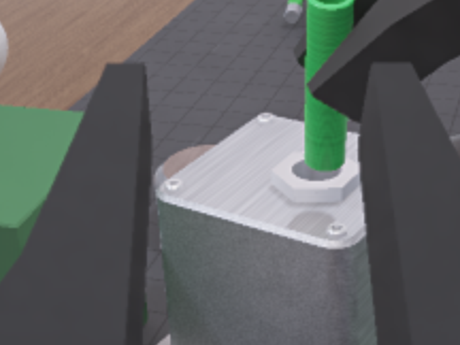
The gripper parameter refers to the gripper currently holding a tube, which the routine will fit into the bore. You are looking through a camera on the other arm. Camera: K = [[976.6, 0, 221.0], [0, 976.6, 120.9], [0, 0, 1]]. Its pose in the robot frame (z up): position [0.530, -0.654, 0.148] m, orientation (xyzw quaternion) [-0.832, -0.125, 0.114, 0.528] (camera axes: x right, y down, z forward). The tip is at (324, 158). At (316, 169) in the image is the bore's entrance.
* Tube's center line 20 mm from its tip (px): (327, 93)
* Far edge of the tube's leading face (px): (324, 145)
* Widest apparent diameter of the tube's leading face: 42 px
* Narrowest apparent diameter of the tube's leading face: 26 px
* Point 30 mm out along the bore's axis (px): (314, 64)
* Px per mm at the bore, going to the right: 3.8
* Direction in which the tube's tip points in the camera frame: [0.03, 0.81, 0.59]
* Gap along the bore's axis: 9 mm
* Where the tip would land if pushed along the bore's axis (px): (325, 188)
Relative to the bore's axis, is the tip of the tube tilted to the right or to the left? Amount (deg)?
2 degrees left
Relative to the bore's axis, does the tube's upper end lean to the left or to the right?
Right
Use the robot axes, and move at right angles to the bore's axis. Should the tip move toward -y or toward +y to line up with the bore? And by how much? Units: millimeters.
10 mm +y
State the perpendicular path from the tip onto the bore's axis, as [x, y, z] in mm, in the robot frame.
[-4.8, 10.2, 0.0]
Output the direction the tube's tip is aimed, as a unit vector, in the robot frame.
[-0.09, 0.18, -0.98]
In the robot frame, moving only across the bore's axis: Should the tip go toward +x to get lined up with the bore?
No
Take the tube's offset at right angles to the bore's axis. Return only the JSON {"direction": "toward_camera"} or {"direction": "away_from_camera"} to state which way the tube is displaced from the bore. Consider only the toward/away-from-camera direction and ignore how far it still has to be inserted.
{"direction": "toward_camera"}
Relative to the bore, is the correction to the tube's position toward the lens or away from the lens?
Away from the lens
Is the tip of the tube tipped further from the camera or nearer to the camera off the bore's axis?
Further
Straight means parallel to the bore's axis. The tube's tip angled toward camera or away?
away
